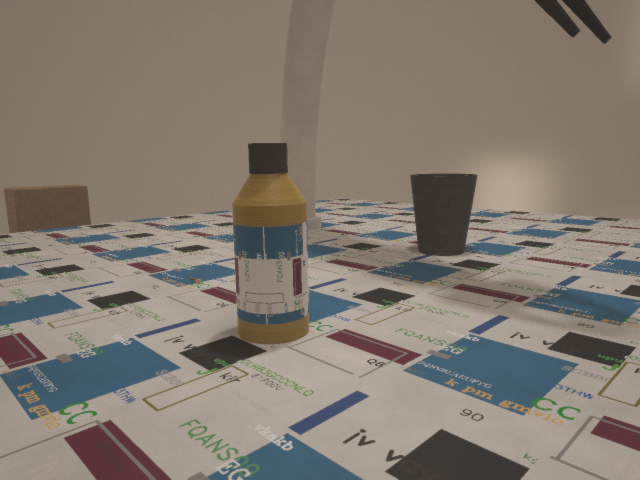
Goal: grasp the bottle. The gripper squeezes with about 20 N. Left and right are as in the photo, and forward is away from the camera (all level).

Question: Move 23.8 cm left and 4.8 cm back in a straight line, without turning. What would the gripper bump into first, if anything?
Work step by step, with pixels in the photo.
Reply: Path of the gripper's tip: [592, 37] to [272, 25]
Height above the table: 21.8 cm to 21.8 cm
Nothing is in the way.
Answer: Nothing
